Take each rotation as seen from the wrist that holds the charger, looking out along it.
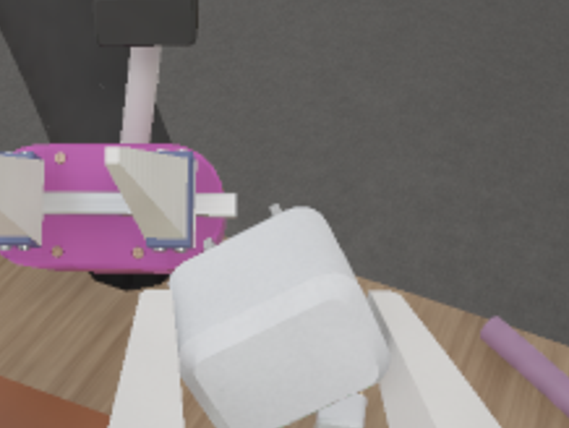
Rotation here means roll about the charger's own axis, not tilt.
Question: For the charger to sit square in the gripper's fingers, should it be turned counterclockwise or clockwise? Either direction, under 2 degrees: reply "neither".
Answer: Clockwise
